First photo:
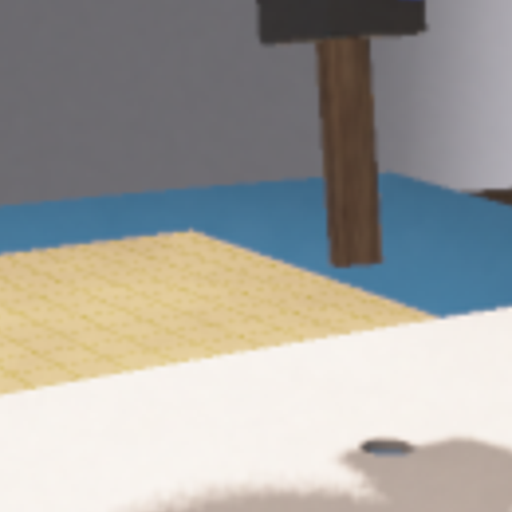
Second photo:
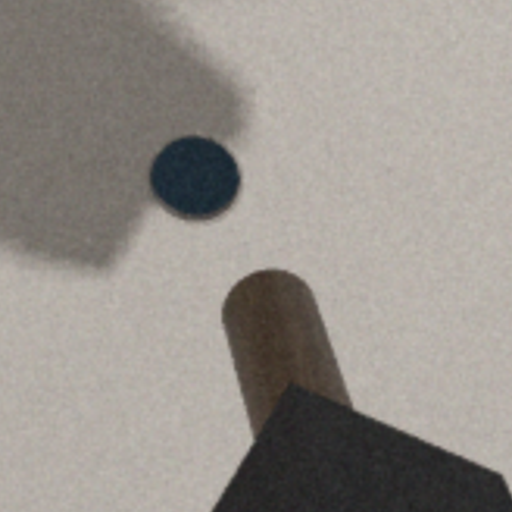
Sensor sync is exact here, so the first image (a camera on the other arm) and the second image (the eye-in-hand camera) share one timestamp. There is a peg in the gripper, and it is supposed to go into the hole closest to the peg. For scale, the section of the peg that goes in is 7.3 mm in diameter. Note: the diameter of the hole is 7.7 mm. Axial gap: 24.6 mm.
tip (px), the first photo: (356, 263)
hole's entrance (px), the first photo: (388, 445)
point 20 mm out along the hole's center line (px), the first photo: (394, 305)
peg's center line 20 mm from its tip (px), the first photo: (347, 117)
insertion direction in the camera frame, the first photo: [-0.07, 0.93, 0.35]
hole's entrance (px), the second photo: (194, 181)
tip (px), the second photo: (269, 312)
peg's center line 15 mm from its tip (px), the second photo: (298, 407)
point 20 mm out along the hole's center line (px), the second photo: (186, 268)
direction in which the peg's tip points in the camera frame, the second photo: [-0.20, -0.44, 0.87]
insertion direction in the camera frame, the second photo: [-0.06, -0.38, 0.92]
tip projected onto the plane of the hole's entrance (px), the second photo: (270, 200)
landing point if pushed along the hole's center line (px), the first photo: (350, 434)
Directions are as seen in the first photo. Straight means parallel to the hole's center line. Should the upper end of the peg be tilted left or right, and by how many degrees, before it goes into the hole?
Right, 6 degrees
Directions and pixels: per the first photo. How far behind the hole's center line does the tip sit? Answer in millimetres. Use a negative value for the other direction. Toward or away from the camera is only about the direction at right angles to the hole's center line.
4.0
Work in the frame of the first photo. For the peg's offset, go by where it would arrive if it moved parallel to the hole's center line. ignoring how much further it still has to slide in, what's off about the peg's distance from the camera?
it's too far
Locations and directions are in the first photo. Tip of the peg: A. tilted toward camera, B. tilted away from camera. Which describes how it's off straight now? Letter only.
A
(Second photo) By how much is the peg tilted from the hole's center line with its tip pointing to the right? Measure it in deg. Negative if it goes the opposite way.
-8
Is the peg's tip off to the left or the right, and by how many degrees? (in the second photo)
The left, 8°
